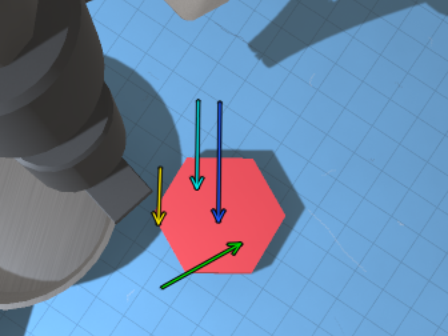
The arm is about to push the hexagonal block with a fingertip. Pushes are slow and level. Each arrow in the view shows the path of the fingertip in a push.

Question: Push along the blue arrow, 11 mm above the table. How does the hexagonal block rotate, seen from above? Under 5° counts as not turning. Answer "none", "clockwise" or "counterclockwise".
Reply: none
